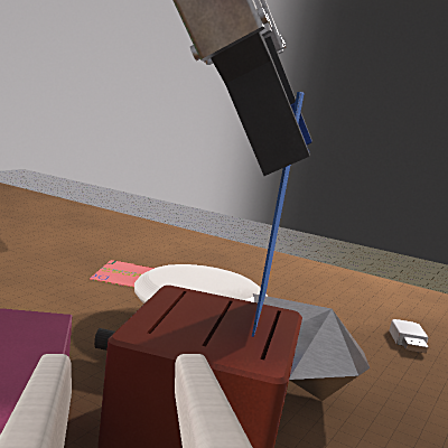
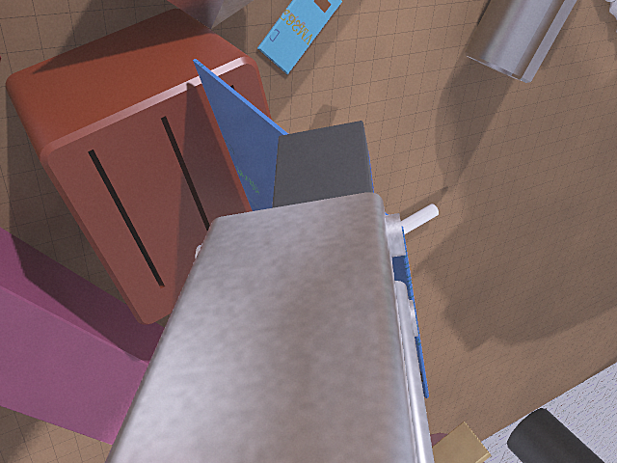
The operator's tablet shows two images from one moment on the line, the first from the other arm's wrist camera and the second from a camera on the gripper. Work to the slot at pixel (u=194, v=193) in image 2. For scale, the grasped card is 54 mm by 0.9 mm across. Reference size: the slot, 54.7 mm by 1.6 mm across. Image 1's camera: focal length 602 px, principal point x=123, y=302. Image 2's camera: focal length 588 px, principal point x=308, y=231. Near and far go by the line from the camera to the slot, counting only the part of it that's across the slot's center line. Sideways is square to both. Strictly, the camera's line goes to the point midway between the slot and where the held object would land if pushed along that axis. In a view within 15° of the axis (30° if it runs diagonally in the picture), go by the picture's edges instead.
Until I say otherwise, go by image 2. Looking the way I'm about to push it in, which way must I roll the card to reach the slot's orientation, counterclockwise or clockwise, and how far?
Clockwise, 3°.

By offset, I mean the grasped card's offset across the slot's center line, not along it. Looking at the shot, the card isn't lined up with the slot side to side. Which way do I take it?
Left

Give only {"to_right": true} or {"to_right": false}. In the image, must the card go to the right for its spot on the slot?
{"to_right": false}

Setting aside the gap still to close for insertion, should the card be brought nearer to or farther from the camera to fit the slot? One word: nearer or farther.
farther

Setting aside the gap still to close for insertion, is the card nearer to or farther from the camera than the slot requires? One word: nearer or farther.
nearer
